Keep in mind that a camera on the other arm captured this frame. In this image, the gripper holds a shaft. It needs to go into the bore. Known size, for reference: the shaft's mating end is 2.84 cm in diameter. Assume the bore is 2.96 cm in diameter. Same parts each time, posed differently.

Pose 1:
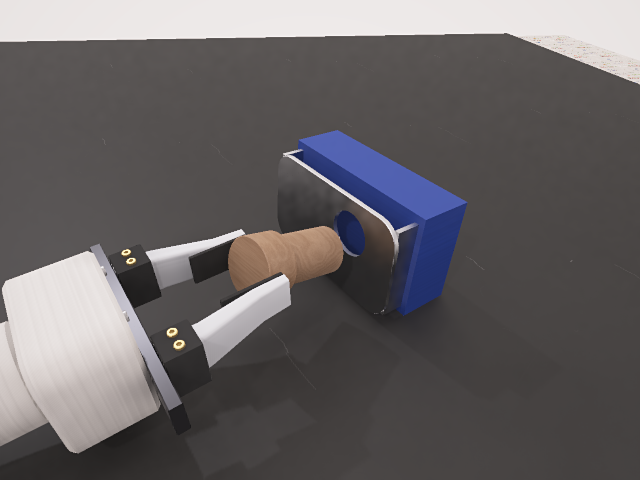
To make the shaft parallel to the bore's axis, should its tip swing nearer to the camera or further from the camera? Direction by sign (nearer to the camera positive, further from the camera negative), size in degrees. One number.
14
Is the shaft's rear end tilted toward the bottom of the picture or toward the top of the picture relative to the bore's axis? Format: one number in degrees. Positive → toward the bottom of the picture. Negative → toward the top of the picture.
-6
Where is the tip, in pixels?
(325, 249)
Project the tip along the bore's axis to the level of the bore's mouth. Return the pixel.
(347, 240)

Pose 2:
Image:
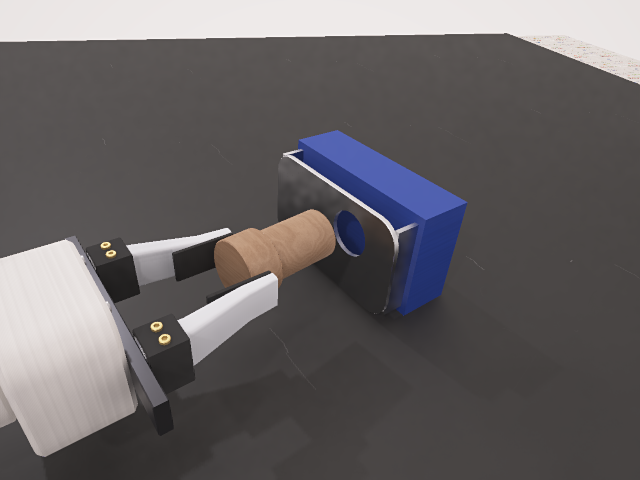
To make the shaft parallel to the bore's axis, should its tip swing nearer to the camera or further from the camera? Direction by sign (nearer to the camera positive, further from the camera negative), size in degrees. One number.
5
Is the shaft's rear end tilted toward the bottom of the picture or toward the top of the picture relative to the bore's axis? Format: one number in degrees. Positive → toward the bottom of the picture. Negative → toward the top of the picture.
3
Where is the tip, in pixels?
(317, 233)
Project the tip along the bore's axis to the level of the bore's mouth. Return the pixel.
(350, 220)

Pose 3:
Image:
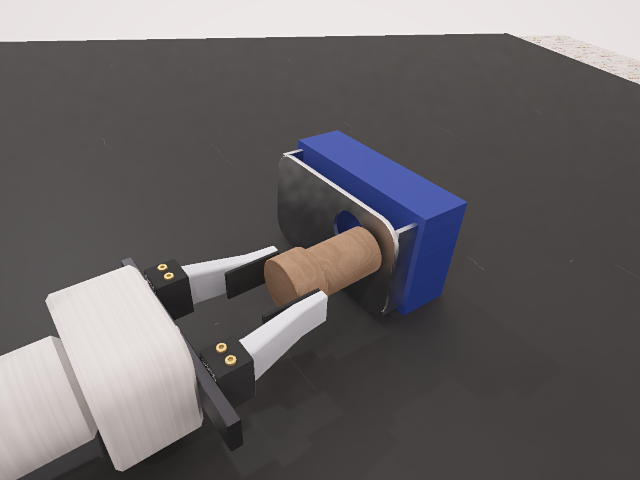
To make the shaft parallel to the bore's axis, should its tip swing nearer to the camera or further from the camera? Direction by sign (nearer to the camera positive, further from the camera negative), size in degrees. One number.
-2
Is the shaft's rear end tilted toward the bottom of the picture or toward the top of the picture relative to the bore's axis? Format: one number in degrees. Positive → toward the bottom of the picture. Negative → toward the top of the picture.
2
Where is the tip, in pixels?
(364, 249)
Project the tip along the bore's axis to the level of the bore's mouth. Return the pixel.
(367, 248)

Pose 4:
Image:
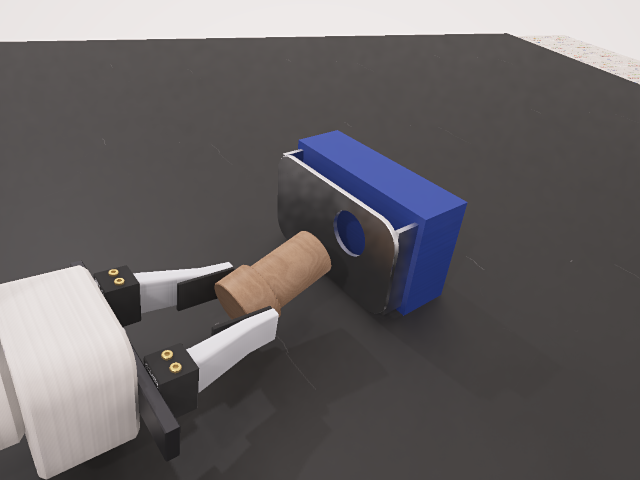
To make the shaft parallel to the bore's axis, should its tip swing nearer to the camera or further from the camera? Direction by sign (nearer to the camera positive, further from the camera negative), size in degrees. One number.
-4
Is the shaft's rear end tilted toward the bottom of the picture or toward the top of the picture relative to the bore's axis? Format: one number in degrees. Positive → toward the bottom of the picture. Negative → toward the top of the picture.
13
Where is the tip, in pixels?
(314, 251)
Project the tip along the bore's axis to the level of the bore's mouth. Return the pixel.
(348, 237)

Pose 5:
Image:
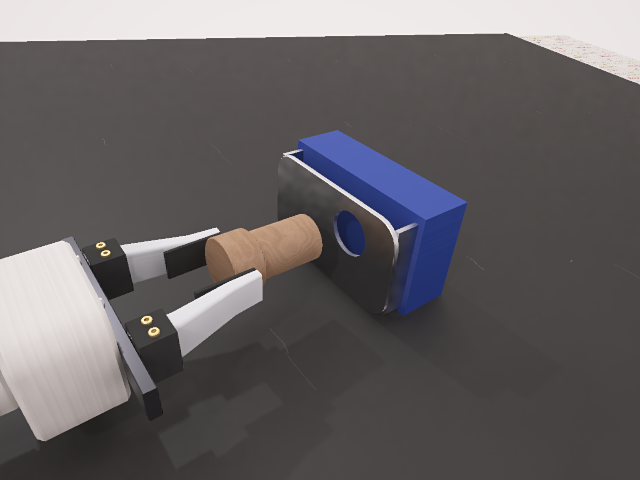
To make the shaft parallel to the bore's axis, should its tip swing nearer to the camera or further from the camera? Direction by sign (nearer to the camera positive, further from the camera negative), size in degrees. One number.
2
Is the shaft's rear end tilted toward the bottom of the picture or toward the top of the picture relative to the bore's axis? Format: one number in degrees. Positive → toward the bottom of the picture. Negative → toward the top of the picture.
0
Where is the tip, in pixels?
(307, 236)
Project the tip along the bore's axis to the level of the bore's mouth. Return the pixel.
(337, 225)

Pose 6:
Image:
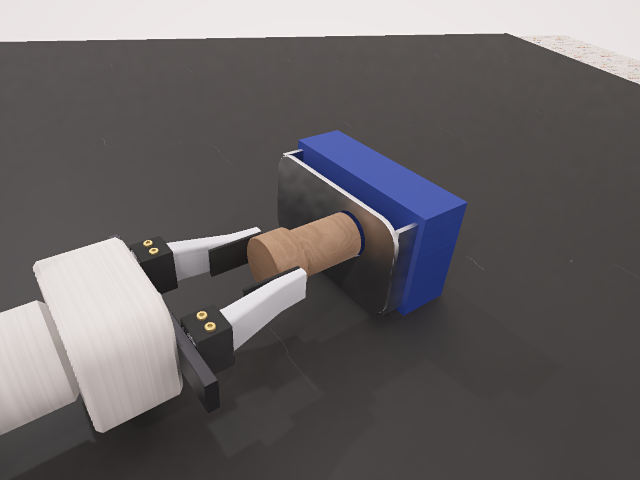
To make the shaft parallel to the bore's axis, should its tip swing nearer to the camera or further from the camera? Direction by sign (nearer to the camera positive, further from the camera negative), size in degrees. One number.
0
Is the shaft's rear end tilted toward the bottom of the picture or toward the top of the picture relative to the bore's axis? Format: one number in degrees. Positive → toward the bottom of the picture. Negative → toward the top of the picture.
0
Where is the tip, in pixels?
(345, 234)
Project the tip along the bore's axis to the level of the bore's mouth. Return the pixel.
(348, 233)

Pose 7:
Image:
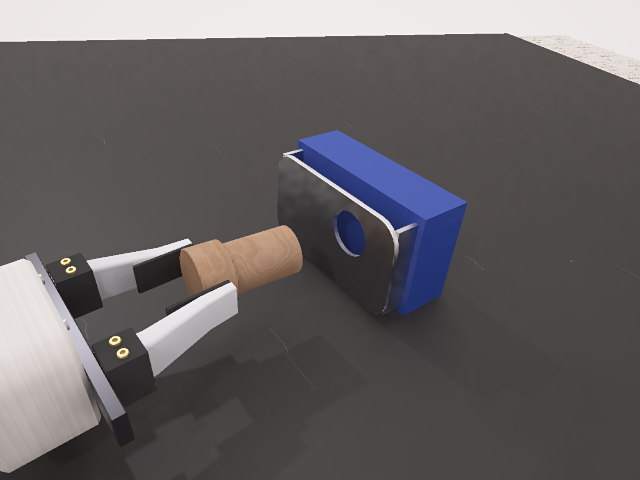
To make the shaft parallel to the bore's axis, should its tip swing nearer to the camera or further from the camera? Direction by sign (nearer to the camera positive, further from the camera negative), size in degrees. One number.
-2
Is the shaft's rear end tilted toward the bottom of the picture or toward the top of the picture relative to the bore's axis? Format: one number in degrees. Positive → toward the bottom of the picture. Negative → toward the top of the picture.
-3
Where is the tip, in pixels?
(289, 249)
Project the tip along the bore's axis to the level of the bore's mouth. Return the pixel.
(342, 228)

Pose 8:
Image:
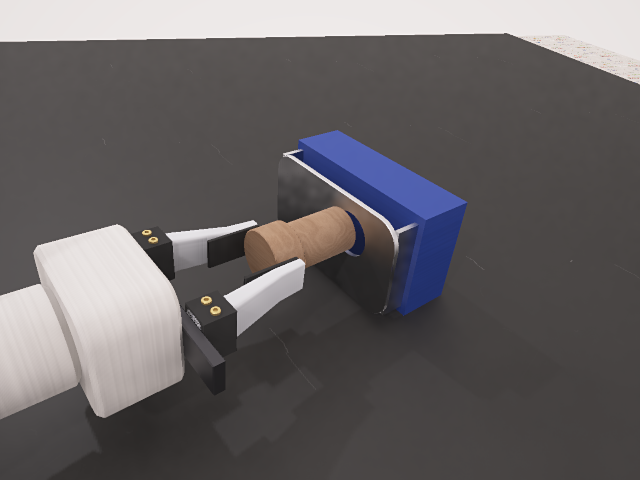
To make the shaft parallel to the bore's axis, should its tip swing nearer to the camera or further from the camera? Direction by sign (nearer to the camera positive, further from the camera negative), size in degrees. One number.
2
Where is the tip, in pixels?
(339, 228)
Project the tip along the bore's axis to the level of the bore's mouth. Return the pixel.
(340, 228)
